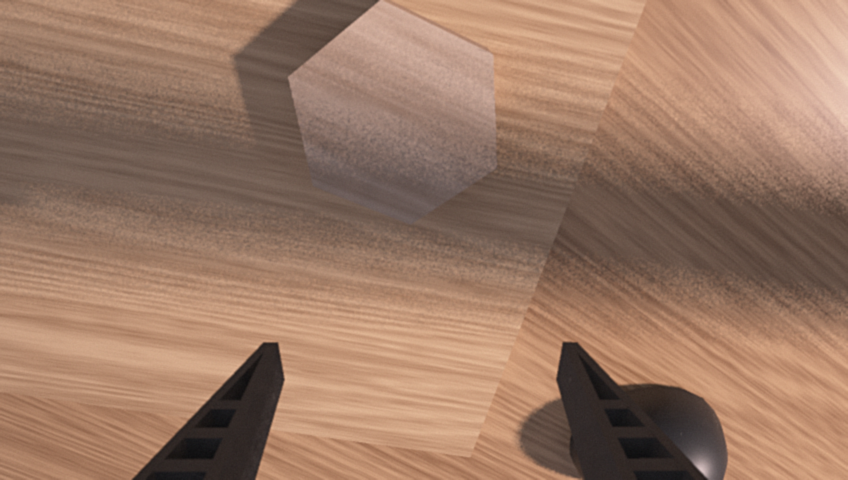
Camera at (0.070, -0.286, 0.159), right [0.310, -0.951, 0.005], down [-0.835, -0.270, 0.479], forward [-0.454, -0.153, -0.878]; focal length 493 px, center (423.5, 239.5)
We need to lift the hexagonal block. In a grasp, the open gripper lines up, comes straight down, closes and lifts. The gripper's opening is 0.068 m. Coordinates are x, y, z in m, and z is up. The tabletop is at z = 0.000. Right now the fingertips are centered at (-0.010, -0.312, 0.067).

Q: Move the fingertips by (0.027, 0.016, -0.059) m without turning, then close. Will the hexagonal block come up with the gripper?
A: Yes.

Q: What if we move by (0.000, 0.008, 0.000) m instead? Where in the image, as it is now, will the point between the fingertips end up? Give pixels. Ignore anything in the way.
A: (390, 353)
